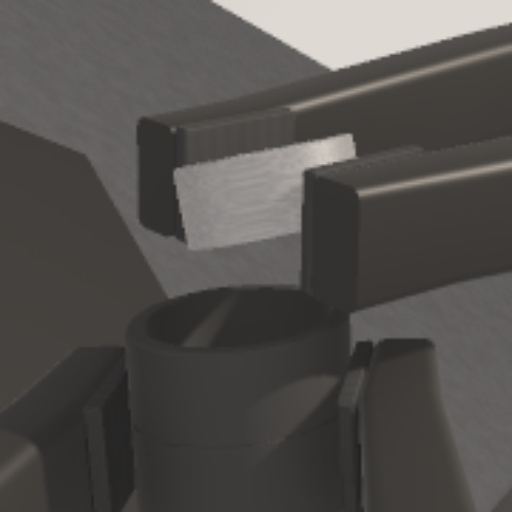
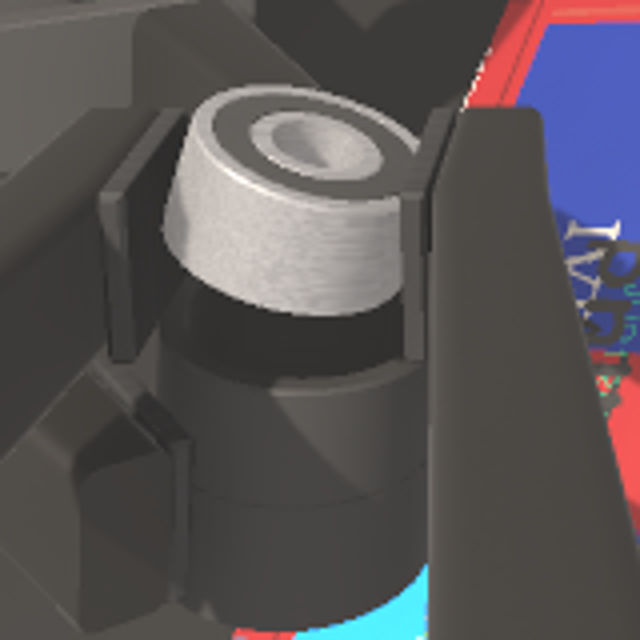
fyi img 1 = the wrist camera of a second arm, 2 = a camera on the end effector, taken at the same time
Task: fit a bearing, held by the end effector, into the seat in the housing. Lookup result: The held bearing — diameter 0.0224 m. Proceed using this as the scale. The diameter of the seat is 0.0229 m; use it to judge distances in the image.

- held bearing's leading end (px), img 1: x=279, y=229
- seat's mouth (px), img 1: x=239, y=315
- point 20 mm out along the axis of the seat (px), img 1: x=229, y=158
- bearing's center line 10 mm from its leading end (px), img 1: x=263, y=151
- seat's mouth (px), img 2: x=308, y=313
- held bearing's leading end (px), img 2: x=286, y=243
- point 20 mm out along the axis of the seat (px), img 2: x=321, y=115
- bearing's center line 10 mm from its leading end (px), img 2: x=317, y=145
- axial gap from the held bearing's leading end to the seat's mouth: 10 mm
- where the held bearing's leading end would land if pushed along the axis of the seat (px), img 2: x=279, y=344
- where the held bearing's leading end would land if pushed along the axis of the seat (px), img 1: x=283, y=305

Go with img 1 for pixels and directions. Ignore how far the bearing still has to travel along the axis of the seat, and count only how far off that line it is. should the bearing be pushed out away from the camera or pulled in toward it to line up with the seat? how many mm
pulled in toward the camera, 3 mm

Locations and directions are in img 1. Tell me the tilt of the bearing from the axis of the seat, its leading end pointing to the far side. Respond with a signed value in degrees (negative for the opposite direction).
-10

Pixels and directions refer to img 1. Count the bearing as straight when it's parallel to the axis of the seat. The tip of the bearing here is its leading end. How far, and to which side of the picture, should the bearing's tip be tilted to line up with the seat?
8° to the left

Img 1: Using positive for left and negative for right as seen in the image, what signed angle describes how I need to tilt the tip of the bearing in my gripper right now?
8°

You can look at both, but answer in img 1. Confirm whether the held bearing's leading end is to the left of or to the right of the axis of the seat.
right
